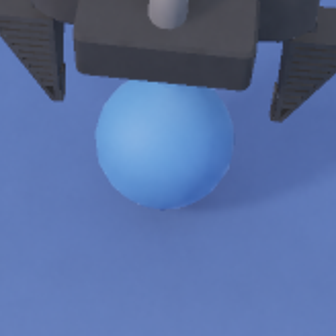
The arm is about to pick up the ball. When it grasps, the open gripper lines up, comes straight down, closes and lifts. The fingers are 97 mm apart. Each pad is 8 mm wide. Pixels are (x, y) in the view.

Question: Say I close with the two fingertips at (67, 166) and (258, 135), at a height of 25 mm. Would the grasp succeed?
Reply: Yes
